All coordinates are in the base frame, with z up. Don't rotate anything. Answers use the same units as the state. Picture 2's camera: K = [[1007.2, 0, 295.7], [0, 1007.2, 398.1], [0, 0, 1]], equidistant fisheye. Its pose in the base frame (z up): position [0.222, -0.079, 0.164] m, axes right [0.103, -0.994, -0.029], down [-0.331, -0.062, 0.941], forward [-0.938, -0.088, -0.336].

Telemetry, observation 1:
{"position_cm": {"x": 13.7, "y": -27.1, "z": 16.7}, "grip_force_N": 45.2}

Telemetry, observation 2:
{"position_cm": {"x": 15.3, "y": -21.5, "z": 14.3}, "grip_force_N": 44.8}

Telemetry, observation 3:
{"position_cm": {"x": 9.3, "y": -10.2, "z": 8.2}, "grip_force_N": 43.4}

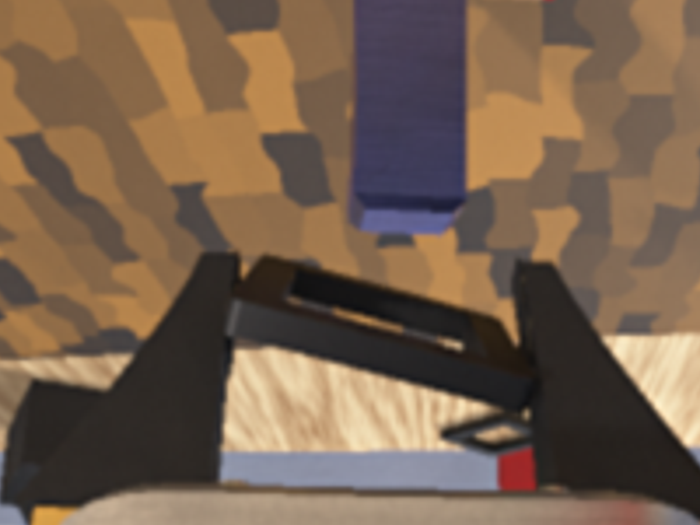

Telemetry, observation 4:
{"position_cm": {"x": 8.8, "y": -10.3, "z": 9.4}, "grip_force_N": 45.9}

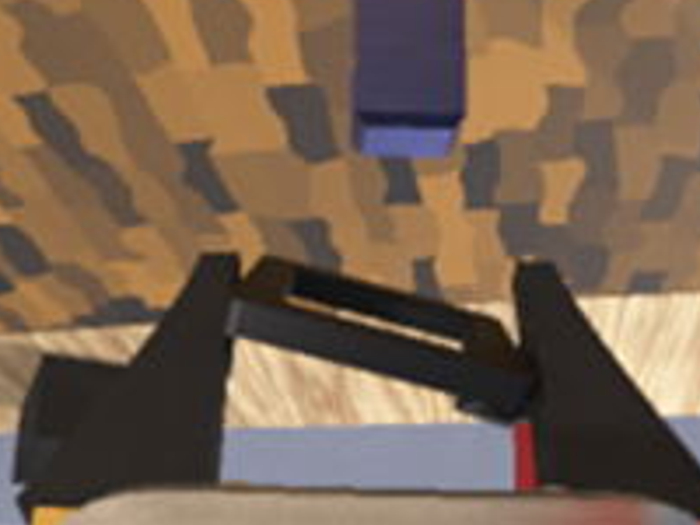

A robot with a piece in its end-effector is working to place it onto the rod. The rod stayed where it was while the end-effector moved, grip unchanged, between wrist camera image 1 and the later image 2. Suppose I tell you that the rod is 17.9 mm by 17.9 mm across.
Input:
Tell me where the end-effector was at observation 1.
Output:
{"x": 13.7, "y": -27.1, "z": 16.7}

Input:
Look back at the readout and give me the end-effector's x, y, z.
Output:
{"x": 8.8, "y": -10.3, "z": 9.4}

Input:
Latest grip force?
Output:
45.9 N

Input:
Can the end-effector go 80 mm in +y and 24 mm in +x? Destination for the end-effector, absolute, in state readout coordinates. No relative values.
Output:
{"x": 11.2, "y": -2.3, "z": 9.4}
